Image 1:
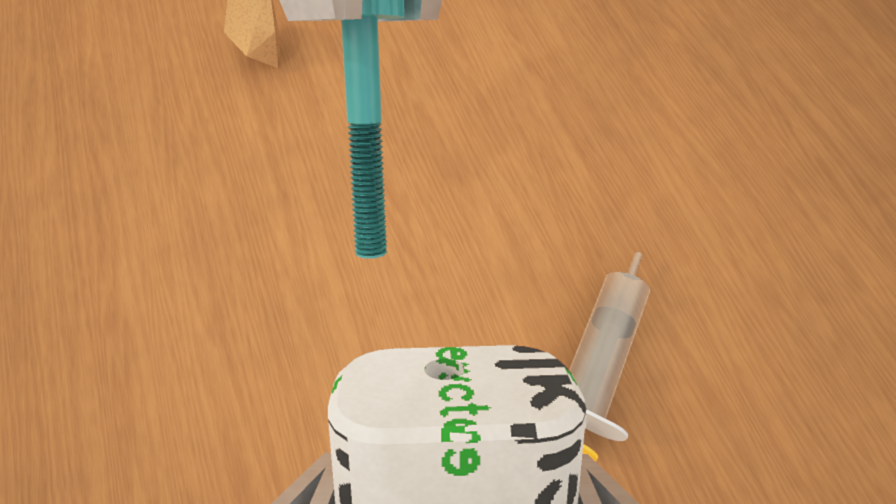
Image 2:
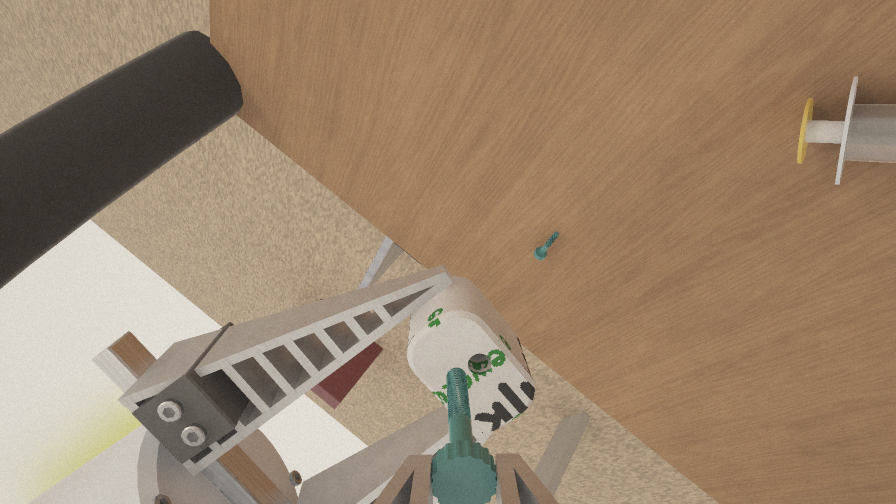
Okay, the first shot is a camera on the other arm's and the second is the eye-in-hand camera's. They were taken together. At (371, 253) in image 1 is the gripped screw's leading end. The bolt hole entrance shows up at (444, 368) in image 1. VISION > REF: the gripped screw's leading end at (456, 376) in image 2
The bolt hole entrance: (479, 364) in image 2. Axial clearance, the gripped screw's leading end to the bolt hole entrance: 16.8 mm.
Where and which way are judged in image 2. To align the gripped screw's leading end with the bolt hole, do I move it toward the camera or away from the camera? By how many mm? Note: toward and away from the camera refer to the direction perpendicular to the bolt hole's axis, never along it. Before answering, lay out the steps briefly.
Image 2: tip at (456, 376), bolt hole at (479, 364)
Image 1: tip at (371, 253), bolt hole at (444, 368)
Let g be the gap along the axis, d the offset away from image 2's camera, and s the offset to the right in image 2
s ≈ -5.2 mm
In image 2 it looks 1.5 mm out along the axis: 0.48 g + 0.88 d + 0.04 s = 1.5
In image 1 it looks 13.8 mm out along the axis: 0.85 g - 0.25 d + 0.46 s = 13.8
Solving: g = 16.9 mm, d = -7.3 mm
So: away, 7.3 mm
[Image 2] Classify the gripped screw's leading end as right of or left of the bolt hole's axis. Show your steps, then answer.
Tip at (456, 376), bolt hole at (479, 364)
Gap along the axis ≈ 16.8 mm
Pushed straight in, it lands at (453, 338)
Its miss has a component of 22.8 px left
Scale that way ≈ 4.42 px/mm
Offset = 22.8 / 4.42 = 5.2 mm
So: left
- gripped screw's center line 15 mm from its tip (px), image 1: (364, 128)
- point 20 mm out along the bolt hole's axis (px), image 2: (488, 414)
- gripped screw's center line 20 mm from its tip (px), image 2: (461, 439)
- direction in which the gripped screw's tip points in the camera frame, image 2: [-0.02, -0.29, 0.96]
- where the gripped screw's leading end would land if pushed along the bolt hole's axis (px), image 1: (377, 373)
